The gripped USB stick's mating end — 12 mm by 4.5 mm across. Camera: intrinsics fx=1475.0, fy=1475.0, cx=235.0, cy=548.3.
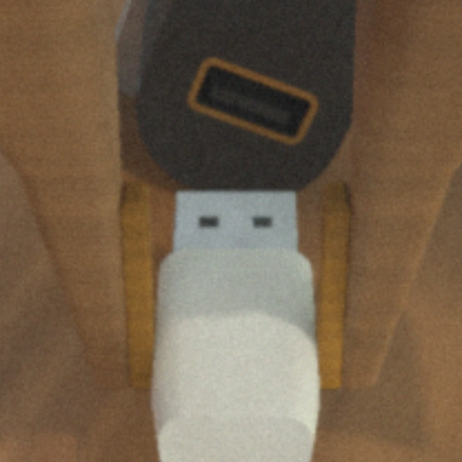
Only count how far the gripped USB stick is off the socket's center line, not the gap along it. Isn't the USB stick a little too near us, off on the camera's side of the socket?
Yes
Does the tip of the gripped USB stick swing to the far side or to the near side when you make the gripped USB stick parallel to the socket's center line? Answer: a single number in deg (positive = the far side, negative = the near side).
0
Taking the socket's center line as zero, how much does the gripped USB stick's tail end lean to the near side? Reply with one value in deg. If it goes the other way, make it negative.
0
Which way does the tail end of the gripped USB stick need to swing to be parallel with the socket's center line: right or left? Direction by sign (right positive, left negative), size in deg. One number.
0
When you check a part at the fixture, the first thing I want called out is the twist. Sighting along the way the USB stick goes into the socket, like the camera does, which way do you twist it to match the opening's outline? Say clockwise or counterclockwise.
clockwise
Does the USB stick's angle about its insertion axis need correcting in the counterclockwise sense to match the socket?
No.
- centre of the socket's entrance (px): (253, 102)
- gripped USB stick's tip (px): (235, 209)
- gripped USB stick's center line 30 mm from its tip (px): (235, 399)
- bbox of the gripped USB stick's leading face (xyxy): [175, 190, 295, 228]
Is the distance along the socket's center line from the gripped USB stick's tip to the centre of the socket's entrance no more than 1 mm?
no
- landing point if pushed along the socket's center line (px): (235, 87)
